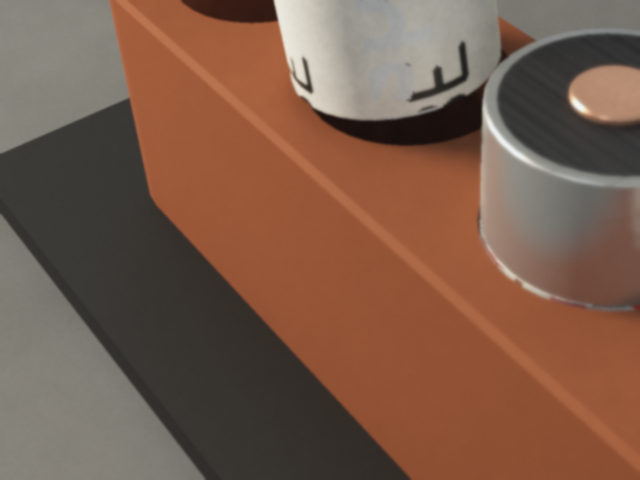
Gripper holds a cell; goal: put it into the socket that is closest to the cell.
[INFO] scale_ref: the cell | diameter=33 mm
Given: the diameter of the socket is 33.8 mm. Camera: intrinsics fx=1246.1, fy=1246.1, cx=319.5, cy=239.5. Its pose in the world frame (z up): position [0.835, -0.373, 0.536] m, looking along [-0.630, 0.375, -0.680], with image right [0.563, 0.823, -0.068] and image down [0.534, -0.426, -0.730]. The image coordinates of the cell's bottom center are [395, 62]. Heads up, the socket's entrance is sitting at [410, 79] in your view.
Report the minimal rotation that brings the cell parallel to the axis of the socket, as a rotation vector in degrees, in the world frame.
[-3, 7, 0]
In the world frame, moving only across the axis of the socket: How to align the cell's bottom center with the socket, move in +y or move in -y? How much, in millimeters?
1.8 mm +y
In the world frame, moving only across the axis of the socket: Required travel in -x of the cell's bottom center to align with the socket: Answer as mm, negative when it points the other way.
-1.3
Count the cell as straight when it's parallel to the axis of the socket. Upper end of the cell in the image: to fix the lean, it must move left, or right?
right
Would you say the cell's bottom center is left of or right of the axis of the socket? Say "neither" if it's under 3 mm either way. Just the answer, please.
neither
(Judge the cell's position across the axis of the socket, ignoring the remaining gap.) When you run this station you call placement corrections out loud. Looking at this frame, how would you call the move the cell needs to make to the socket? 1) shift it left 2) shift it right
2
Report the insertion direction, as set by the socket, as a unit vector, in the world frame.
[0.00, 0.00, -1.00]
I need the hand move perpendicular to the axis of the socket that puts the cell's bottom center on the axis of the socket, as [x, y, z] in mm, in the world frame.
[1.3, 1.8, 0.0]
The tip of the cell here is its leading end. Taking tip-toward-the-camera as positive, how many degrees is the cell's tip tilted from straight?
3.9 degrees
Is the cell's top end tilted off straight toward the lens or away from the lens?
Away from the lens, 3.9 degrees.
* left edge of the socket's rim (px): [304, 83]
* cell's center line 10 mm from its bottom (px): [386, 6]
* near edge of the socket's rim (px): [412, 145]
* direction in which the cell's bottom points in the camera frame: [0.17, 0.77, 0.62]
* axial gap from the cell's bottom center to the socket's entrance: 3.4 mm
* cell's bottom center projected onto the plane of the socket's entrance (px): [396, 79]
